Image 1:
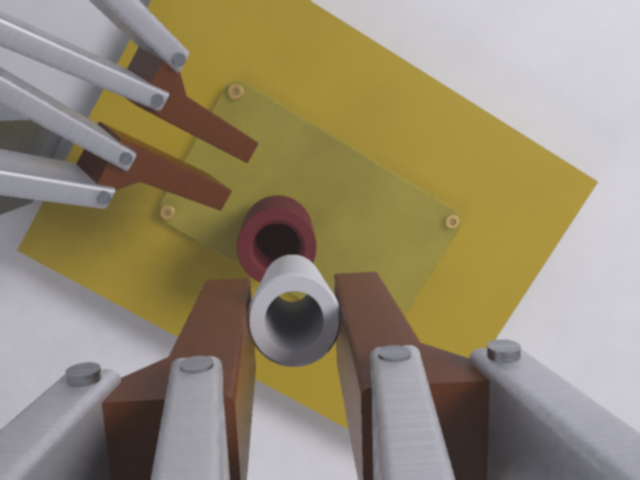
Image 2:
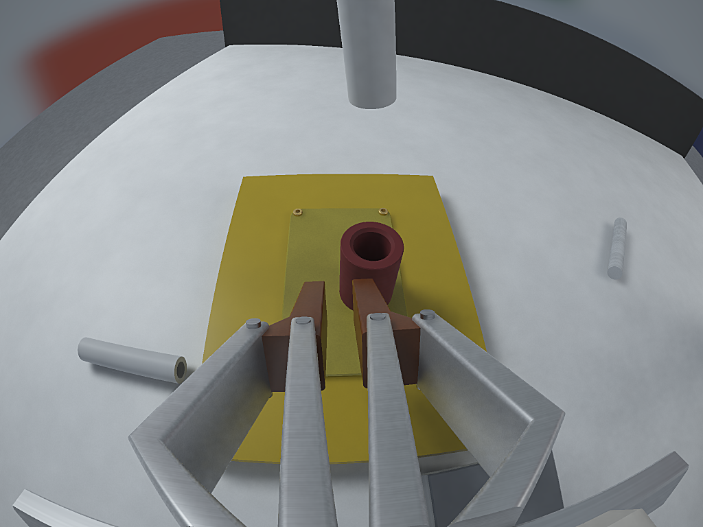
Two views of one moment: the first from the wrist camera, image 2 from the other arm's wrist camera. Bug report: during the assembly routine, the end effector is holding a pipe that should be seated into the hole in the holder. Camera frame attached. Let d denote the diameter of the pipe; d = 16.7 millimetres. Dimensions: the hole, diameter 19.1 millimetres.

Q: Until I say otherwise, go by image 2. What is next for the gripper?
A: Tilt the pipe's back end 7 degrees right and 6 degrees farther from the camera, pivoting on its leading end. Move the pipe 6.5 mm right and 1.4 mm closer to the camera. Then slide it straight in.
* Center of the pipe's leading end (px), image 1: [292, 283]
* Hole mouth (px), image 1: [276, 247]
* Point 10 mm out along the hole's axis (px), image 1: [276, 252]
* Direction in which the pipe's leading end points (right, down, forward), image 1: [-0.04, -0.02, 1.00]
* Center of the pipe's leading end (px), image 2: [372, 97]
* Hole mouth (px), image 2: [372, 243]
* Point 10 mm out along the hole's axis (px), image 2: [374, 229]
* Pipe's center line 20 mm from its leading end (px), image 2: [369, 45]
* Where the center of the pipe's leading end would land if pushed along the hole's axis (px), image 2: [359, 240]
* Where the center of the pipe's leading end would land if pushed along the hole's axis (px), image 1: [290, 237]
